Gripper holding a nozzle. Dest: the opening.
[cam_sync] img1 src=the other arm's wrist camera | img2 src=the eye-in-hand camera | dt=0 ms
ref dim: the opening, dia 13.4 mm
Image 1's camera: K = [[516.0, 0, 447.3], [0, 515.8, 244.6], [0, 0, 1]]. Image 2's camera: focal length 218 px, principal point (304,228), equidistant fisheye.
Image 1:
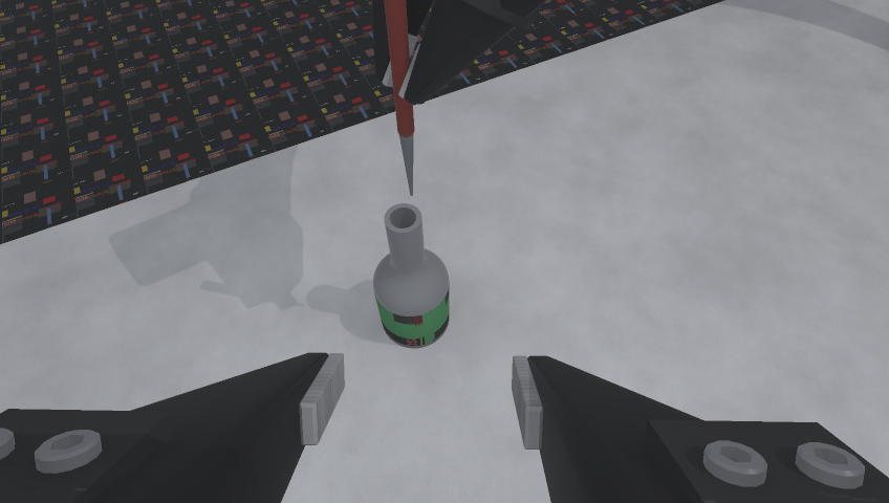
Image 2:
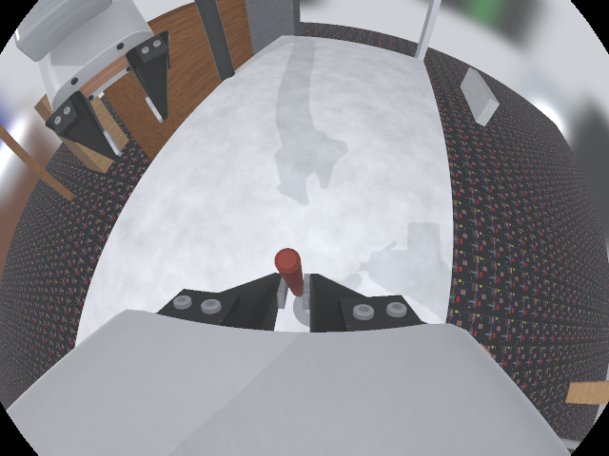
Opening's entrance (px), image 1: (402,217)
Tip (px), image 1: (411,195)
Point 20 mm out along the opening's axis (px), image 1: (399,191)
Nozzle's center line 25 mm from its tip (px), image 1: (408,154)
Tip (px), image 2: (300,296)
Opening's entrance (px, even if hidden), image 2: (316,302)
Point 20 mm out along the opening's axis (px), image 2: (317,300)
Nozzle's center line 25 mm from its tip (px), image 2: (299,293)
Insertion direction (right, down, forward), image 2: [0.01, 0.41, 0.91]
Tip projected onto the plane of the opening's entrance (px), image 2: (301,300)
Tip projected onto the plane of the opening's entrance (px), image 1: (415,233)
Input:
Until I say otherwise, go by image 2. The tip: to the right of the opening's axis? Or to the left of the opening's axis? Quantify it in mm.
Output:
12 mm left
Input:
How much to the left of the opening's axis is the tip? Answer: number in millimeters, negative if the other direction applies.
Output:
12
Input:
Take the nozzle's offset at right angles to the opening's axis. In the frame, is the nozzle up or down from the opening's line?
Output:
It's up from the line in the frame.
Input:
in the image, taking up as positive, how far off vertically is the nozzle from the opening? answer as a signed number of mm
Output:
+2 mm
